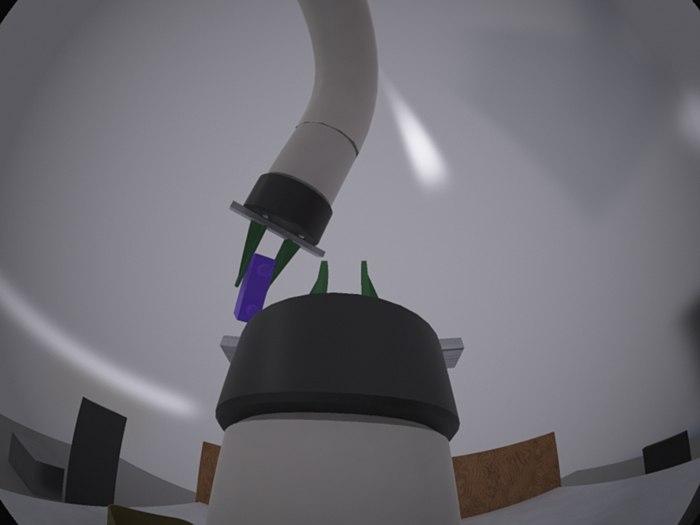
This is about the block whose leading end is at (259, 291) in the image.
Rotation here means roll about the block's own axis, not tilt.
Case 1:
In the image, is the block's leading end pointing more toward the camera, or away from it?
toward

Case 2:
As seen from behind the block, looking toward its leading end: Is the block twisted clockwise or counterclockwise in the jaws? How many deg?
8° clockwise

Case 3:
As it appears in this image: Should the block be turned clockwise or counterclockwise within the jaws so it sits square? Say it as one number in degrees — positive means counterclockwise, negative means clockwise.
-8
